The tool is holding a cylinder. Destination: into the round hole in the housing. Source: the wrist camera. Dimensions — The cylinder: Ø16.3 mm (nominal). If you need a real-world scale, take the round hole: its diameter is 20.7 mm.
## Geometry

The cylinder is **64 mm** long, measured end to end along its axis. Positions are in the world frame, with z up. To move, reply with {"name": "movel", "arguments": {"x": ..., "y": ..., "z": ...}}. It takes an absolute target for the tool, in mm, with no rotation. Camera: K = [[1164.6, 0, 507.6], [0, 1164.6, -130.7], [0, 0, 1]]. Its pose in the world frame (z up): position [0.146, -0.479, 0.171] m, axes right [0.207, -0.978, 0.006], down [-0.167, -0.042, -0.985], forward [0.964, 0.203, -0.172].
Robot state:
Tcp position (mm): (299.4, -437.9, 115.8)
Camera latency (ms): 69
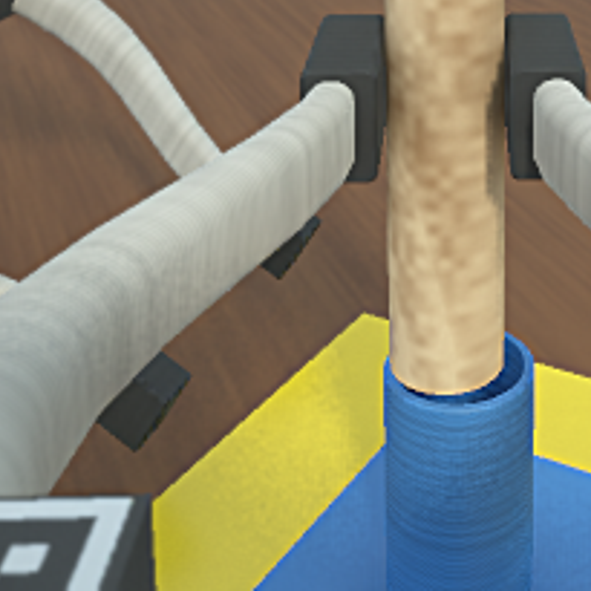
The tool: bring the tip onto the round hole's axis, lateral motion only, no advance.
{"name": "movel", "arguments": {"x": 314.6, "y": -435.8, "z": 115.8}}
